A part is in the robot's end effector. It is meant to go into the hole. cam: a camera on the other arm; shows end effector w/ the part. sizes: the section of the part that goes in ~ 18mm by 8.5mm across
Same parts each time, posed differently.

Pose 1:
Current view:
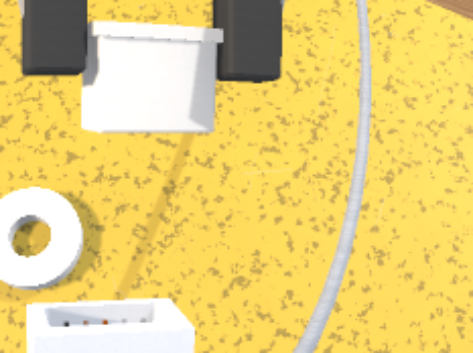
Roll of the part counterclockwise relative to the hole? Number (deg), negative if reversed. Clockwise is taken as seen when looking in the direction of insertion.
10

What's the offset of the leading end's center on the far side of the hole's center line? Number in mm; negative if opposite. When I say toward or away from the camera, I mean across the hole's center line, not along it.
3.1

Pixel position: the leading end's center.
(147, 130)

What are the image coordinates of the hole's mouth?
(107, 314)

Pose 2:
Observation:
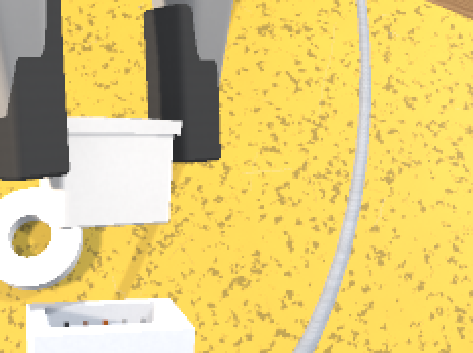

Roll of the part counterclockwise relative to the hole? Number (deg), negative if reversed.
16

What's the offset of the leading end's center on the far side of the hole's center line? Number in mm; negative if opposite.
2.0

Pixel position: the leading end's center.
(104, 221)

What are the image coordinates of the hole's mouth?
(107, 314)
